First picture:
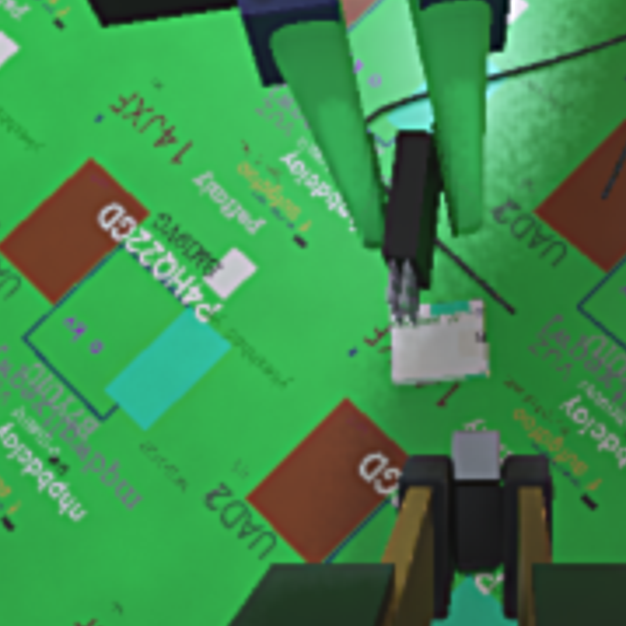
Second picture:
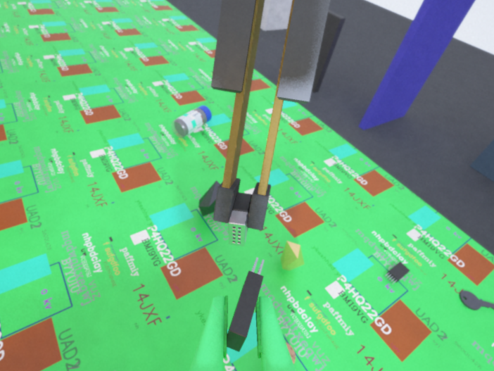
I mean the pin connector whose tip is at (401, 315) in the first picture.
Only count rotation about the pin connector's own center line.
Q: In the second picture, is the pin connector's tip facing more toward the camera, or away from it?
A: Away

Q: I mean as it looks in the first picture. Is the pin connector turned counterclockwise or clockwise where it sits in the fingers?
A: Counterclockwise
